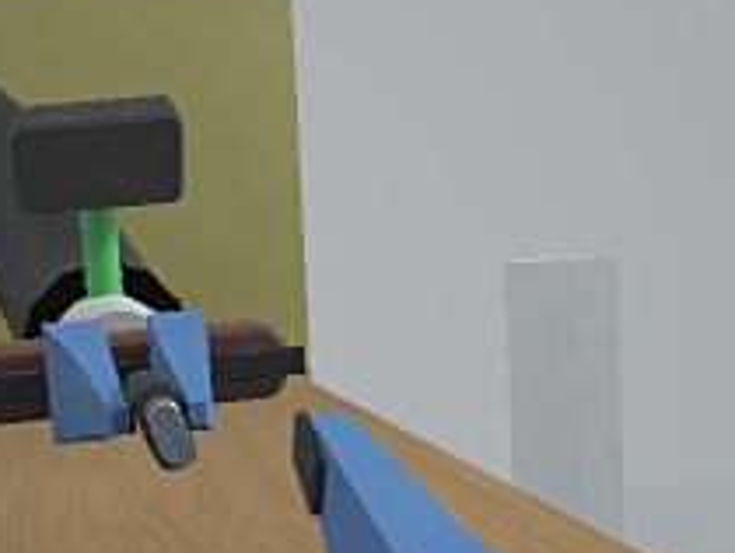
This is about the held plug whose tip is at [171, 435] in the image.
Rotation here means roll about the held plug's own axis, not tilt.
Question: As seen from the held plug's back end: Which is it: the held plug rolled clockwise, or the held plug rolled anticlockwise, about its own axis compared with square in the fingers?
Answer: clockwise
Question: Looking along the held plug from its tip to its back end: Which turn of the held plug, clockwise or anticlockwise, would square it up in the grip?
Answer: clockwise
